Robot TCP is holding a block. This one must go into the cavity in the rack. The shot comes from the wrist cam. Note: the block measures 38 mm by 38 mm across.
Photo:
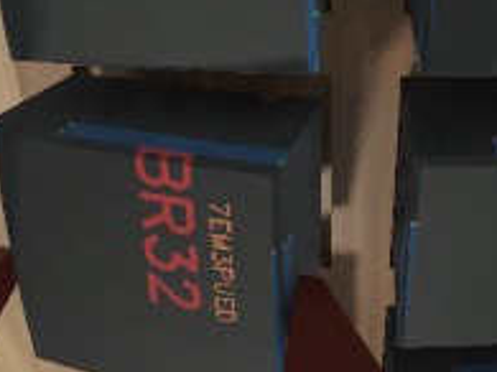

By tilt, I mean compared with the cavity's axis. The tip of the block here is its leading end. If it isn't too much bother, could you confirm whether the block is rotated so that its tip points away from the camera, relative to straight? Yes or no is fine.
Yes
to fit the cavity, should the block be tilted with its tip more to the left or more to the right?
left
